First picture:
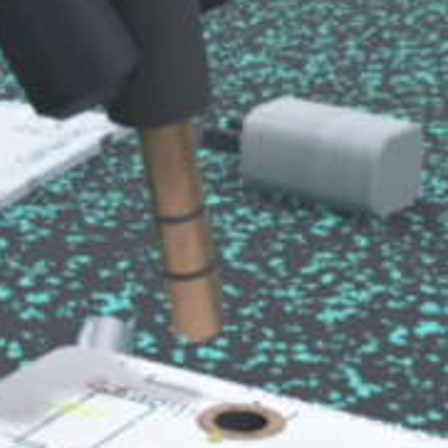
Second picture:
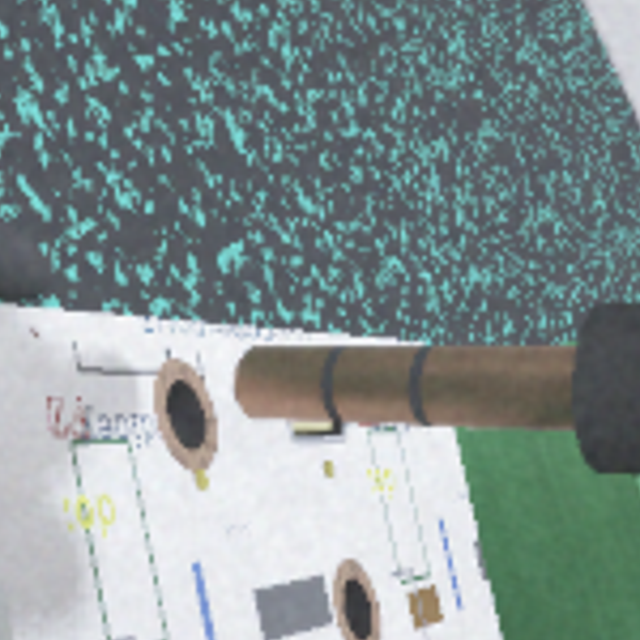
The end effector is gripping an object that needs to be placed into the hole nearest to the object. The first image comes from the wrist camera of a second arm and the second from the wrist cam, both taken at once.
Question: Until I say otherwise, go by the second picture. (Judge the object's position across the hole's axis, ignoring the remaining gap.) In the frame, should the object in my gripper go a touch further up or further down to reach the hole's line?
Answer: down

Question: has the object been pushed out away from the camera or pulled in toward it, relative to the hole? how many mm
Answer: pulled in toward the camera, 6.2 mm

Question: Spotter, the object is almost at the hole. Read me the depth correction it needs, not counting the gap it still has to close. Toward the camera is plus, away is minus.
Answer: -6.2 mm

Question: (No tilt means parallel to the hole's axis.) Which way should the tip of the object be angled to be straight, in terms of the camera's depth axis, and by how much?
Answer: Toward the camera, 6°

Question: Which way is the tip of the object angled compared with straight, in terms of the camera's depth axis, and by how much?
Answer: Away from the camera, 6°

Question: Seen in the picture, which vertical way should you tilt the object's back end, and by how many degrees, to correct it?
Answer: Up, 14°

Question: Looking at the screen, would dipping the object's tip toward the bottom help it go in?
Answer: Yes

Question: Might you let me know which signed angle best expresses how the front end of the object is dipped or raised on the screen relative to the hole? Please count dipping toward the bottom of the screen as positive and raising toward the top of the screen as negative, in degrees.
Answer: -14°
